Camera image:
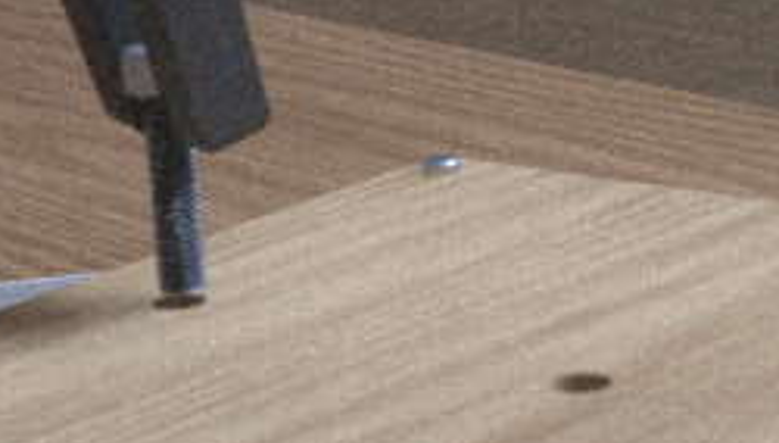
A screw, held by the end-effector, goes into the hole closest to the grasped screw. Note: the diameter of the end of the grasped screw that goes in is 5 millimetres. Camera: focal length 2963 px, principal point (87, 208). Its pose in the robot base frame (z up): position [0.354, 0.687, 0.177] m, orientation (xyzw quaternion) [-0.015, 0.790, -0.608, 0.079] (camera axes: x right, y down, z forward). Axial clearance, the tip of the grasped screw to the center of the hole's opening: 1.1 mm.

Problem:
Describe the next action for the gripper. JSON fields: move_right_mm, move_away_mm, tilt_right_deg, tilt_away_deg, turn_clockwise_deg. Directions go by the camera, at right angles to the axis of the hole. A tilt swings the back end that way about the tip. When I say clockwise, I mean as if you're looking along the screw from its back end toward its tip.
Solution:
{"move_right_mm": -0.5, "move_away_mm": -0.3, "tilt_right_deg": -1, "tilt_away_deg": -1, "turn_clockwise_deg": 0}

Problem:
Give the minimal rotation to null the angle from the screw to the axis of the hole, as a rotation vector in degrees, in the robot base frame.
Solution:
[-1, 1, 0]

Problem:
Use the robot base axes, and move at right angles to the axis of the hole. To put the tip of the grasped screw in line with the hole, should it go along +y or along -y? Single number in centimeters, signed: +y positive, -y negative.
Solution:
0.0

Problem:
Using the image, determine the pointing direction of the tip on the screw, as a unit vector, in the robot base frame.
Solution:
[0.01, 0.03, -1.00]

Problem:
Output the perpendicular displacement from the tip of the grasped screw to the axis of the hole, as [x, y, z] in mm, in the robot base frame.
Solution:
[0.4, 0.3, 0.0]
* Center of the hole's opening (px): (179, 302)
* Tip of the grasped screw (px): (183, 289)
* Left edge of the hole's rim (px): (152, 305)
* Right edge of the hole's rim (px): (207, 299)
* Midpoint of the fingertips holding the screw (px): (190, 126)
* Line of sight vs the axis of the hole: 74°
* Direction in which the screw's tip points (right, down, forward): [0.09, 0.97, 0.23]
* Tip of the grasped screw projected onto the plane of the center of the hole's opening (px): (184, 300)
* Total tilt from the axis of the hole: 2°
